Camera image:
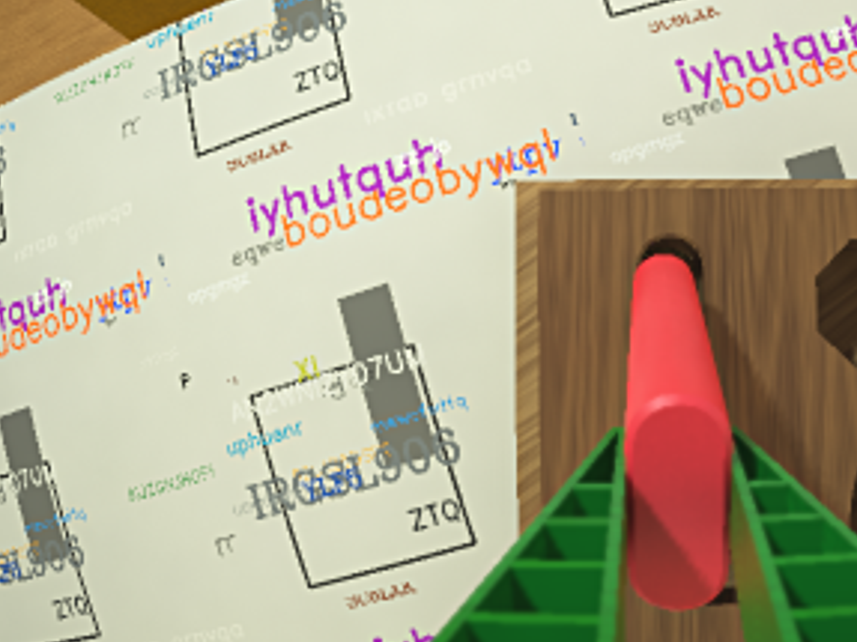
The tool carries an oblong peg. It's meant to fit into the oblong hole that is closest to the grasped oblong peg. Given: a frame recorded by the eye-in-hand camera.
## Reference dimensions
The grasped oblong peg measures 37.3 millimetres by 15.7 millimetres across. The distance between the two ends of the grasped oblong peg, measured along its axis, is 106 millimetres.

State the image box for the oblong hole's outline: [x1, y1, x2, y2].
[639, 237, 704, 375]
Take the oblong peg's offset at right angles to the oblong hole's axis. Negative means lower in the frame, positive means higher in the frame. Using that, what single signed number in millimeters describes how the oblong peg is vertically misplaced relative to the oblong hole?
-5.5 mm
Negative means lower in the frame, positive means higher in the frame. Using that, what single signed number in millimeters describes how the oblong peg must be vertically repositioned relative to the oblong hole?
+5.5 mm
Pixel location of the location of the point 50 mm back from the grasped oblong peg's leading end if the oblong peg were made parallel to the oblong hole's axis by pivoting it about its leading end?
(674, 307)
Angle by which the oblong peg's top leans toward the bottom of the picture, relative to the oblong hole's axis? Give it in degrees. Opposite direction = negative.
19
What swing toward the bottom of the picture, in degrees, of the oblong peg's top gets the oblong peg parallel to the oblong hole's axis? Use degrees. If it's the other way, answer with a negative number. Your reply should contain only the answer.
-19
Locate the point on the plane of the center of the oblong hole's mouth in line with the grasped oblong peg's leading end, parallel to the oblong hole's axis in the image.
(661, 325)
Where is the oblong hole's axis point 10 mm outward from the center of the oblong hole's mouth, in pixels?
(674, 303)
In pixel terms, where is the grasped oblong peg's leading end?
(663, 323)
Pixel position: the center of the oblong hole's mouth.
(672, 306)
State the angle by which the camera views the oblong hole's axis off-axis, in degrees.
6°
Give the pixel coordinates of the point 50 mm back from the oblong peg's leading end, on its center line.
(668, 386)
